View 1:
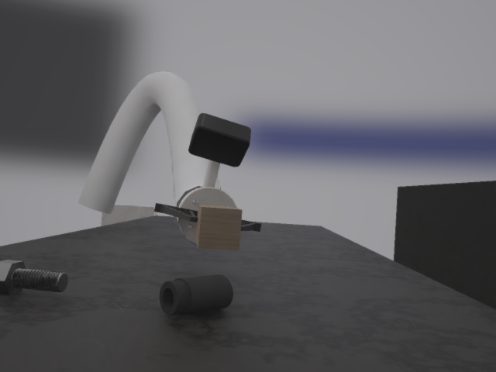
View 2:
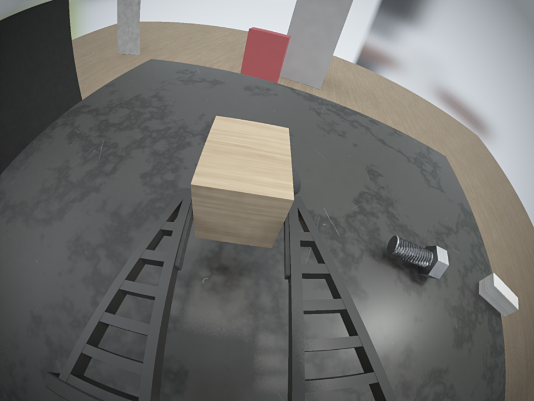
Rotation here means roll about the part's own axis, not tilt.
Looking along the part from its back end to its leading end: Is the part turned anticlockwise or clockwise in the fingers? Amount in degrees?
clockwise, 7°

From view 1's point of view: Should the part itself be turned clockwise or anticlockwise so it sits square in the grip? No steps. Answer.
clockwise

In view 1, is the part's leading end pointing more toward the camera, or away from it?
toward

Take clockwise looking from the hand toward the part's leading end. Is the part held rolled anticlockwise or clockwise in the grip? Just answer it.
clockwise
